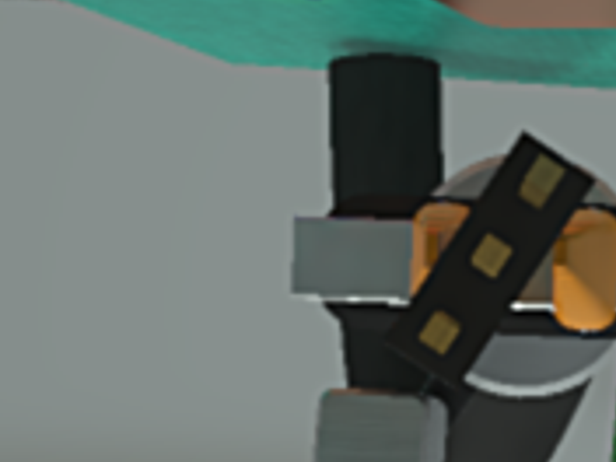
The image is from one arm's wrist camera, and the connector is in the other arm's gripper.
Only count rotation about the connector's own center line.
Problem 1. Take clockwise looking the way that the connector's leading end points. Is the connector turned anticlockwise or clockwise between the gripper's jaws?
Anticlockwise
